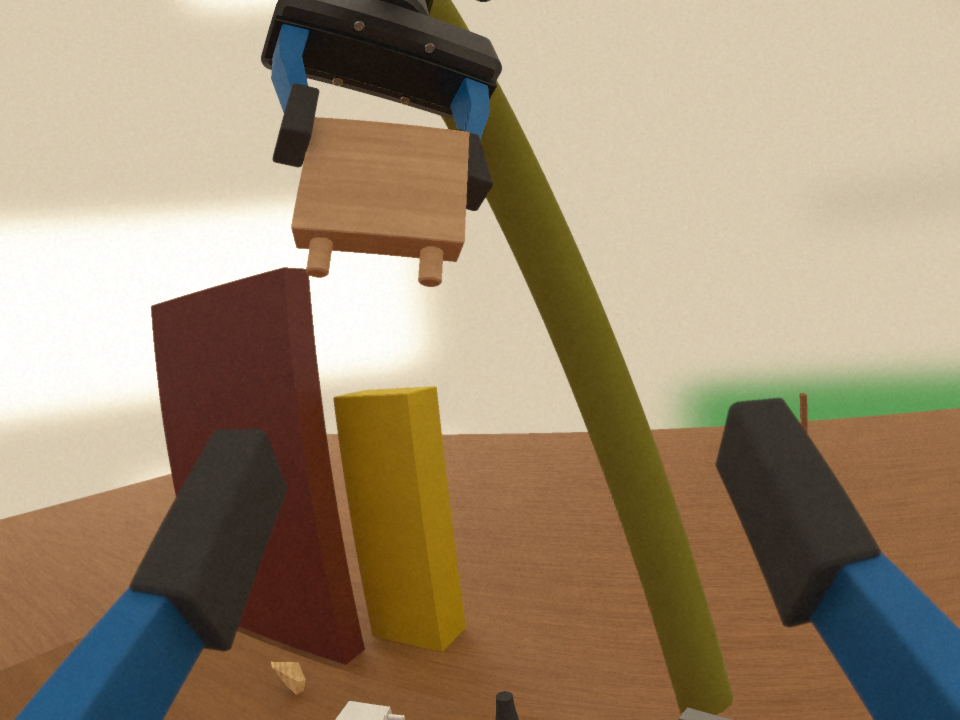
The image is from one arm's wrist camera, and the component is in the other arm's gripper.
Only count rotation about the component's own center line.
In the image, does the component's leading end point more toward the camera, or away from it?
toward

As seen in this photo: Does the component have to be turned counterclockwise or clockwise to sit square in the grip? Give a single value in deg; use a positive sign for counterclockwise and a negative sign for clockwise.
-16
